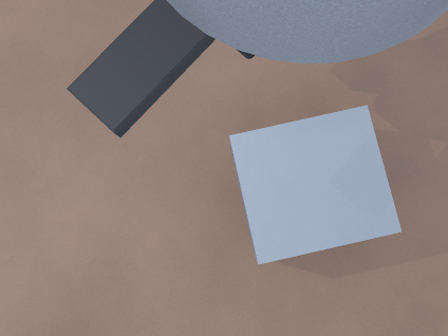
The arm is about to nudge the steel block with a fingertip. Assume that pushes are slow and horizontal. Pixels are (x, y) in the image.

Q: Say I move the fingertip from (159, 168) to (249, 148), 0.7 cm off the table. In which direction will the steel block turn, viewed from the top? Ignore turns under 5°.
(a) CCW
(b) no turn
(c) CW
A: c

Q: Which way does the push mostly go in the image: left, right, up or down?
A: right
